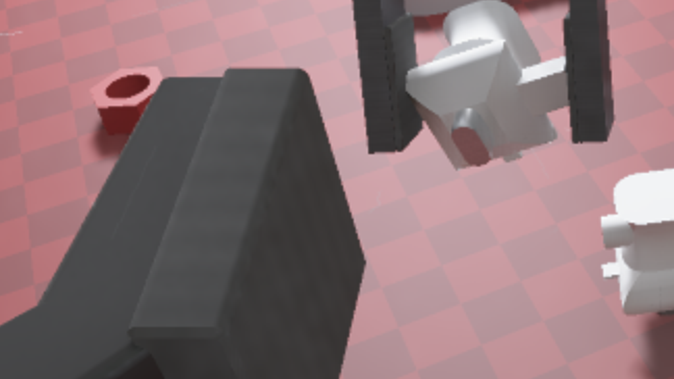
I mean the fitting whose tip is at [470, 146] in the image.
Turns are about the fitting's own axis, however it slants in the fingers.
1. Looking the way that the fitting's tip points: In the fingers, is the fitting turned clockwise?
Yes
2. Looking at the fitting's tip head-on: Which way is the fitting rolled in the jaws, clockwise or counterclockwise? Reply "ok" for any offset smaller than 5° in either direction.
Counterclockwise
